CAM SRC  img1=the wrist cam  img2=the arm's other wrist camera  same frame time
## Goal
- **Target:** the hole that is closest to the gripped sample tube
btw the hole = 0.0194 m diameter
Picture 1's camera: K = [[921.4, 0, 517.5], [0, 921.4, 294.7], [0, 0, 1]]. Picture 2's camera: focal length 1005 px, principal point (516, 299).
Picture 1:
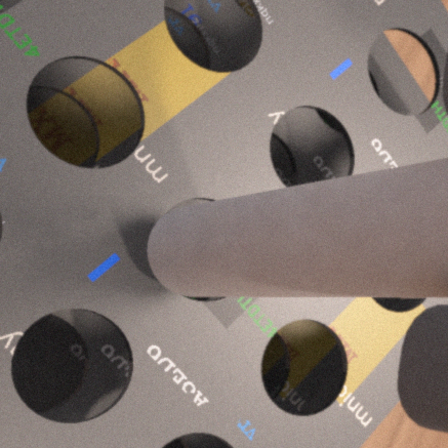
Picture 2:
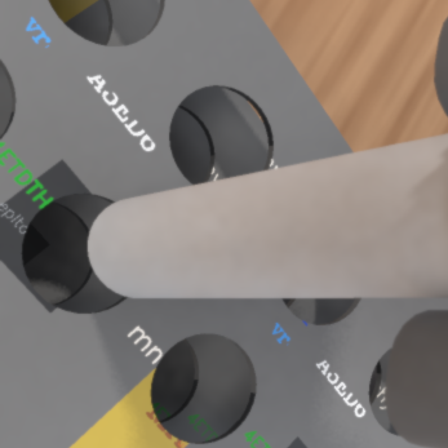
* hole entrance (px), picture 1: (205, 249)
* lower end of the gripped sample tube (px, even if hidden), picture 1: (191, 251)
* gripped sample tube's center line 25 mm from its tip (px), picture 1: (254, 246)
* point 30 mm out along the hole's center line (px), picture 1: (281, 236)
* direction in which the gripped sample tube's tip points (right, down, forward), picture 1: [-0.66, 0.00, 0.75]
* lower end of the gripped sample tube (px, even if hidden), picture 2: (137, 248)
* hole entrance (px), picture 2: (86, 253)
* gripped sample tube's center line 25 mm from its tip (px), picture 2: (204, 241)
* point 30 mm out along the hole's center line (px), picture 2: (158, 254)
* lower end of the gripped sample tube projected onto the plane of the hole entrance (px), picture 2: (121, 248)
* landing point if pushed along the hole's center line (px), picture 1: (175, 254)

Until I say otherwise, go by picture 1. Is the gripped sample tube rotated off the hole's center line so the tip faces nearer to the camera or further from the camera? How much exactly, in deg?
1 degree further

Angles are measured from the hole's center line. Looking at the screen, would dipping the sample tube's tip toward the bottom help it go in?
Yes

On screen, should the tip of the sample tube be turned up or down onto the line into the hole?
down

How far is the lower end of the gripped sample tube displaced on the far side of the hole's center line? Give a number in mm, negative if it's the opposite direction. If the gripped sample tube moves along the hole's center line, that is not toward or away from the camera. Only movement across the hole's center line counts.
-5.6

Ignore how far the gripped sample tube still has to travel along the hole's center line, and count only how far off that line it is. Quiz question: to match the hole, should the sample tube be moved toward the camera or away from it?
Away from it

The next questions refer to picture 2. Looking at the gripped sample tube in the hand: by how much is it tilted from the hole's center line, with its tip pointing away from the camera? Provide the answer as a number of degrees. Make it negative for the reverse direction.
0
